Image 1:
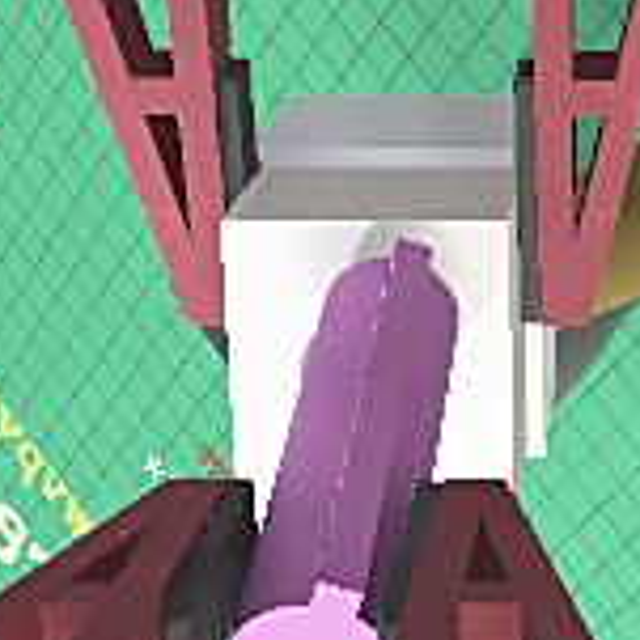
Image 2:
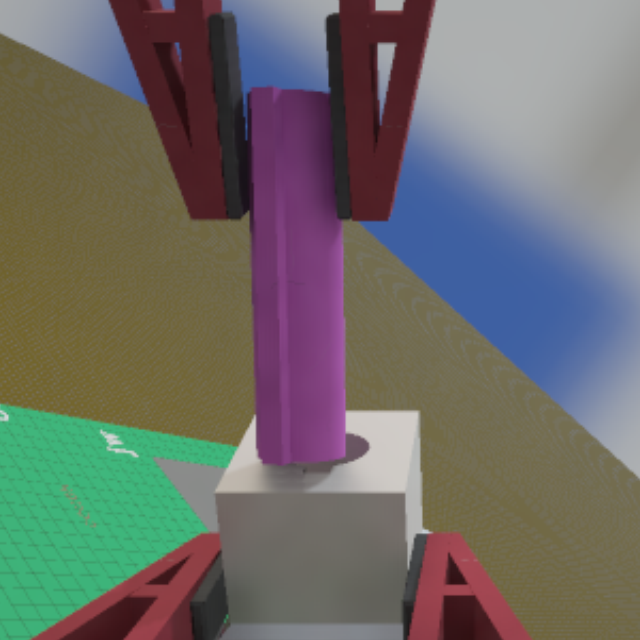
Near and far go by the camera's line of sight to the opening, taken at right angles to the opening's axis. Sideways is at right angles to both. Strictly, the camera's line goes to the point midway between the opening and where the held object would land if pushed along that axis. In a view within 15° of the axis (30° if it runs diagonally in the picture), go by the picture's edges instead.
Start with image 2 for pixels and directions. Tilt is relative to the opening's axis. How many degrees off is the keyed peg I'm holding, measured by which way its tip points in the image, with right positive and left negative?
-3°
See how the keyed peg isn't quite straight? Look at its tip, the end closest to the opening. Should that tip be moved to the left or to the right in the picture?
Right
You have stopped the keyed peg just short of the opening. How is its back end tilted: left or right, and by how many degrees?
Right, 3°
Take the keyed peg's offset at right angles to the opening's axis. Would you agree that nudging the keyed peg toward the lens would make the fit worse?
Yes
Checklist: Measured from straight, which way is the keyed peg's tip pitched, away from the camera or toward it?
The tip is pitched 14° toward the camera.
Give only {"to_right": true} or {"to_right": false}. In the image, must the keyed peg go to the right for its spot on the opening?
{"to_right": true}
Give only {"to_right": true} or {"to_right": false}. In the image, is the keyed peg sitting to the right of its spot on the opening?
{"to_right": false}
